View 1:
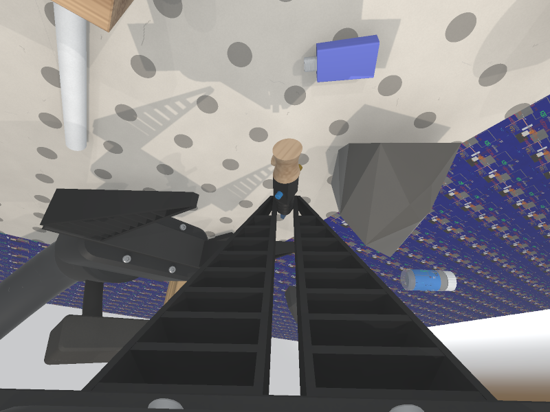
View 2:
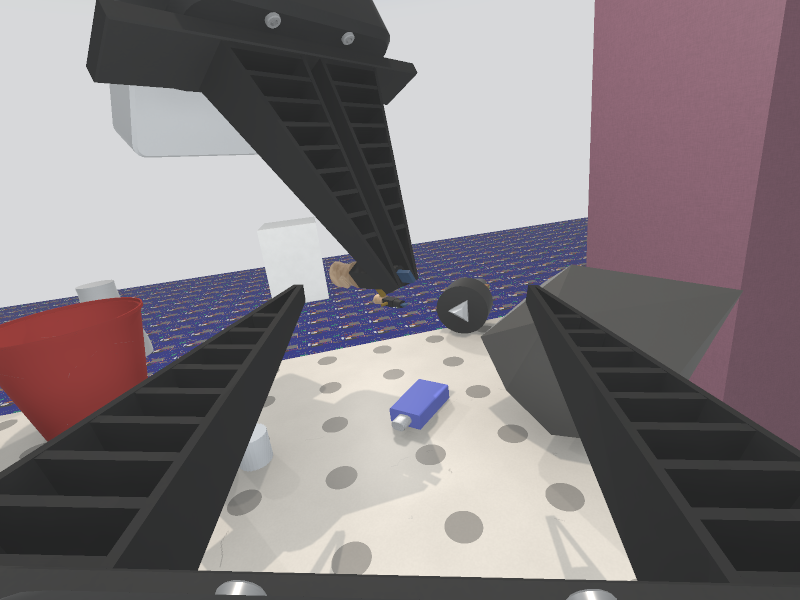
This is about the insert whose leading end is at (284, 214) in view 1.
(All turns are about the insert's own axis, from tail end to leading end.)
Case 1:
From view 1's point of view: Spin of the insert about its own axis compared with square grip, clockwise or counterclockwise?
Clockwise
